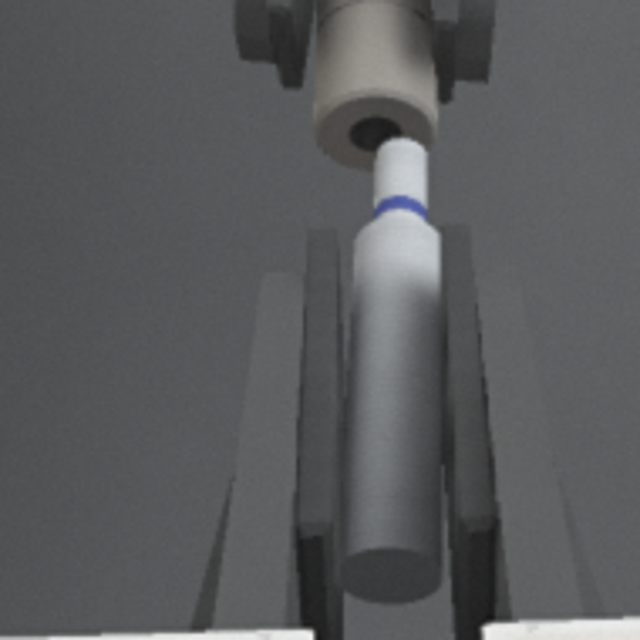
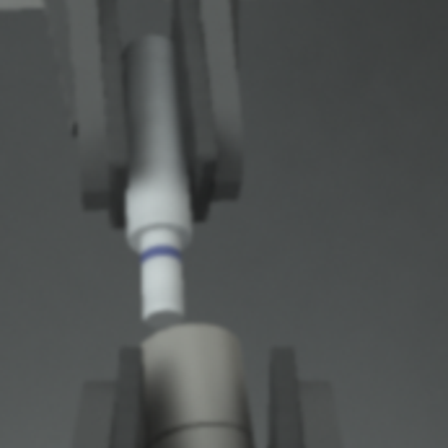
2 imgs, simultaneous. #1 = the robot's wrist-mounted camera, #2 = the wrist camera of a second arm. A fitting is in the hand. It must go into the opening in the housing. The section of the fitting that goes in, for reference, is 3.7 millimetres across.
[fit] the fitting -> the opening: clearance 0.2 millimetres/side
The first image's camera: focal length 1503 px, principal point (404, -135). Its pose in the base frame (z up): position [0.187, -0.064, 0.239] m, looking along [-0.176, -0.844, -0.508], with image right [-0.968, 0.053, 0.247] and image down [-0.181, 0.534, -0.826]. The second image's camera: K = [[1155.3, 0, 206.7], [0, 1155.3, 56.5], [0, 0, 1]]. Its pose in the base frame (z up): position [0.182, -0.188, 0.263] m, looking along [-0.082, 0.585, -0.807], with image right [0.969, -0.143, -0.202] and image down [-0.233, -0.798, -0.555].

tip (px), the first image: (401, 155)
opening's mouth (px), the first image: (375, 134)
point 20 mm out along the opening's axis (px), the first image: (377, 374)
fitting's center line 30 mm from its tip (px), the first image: (390, 549)
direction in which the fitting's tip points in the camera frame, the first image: [0.02, -0.59, 0.81]
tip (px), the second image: (164, 319)
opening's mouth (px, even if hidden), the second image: (188, 348)
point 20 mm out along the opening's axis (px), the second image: (167, 172)
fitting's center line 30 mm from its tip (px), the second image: (150, 65)
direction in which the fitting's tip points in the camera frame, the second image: [0.07, 0.76, -0.64]
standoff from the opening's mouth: 2.7 mm
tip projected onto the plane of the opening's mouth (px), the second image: (167, 345)
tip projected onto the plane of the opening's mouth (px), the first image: (401, 127)

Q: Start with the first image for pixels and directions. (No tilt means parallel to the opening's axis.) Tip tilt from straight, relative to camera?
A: 3.3° away from the camera.

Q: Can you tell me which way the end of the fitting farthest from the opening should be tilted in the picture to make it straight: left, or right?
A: Right

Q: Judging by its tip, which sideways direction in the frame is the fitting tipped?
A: Right

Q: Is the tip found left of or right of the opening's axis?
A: right

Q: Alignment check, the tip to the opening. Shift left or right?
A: left

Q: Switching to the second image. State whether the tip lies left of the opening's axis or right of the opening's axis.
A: left

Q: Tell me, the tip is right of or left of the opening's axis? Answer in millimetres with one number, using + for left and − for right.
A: 1.8

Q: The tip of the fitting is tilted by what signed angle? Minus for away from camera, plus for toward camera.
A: -3.1°

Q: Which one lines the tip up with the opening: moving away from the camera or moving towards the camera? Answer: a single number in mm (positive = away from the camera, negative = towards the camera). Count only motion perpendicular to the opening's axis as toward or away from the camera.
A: 1.0

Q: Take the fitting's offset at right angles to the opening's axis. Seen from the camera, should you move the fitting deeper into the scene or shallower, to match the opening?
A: Deeper
